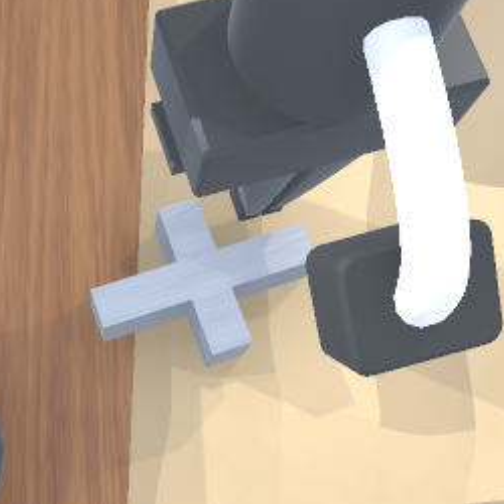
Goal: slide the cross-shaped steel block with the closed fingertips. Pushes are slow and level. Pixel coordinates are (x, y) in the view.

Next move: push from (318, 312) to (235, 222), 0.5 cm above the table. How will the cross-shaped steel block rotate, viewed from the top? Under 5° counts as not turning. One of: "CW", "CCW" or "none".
CCW
